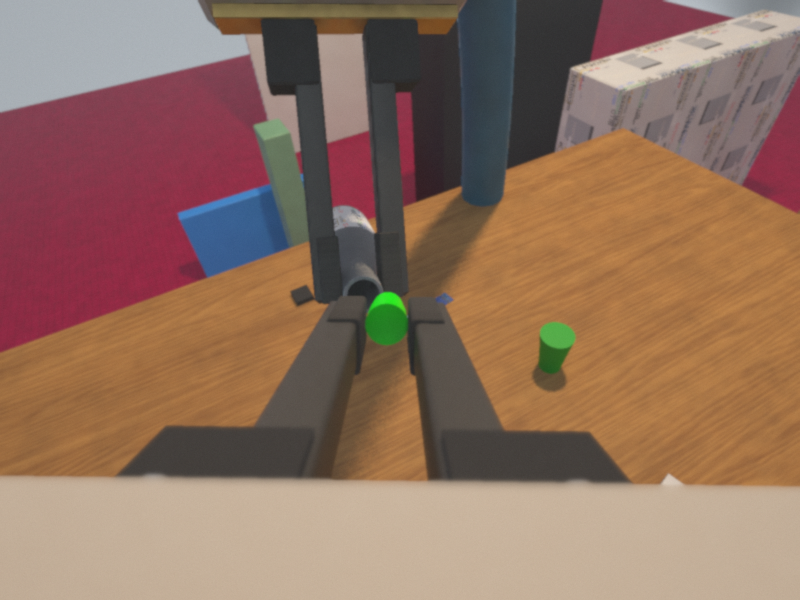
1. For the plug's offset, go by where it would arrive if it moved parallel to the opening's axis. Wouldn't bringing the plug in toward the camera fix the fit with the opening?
No
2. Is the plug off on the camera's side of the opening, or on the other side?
the camera's side
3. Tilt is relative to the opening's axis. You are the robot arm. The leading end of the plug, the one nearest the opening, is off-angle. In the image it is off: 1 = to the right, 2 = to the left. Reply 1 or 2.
1
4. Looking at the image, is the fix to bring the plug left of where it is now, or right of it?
The fix is to bring it left.
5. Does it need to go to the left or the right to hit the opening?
left
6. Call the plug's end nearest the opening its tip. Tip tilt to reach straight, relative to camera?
10° toward the camera.
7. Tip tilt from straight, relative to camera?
10° away from the camera.
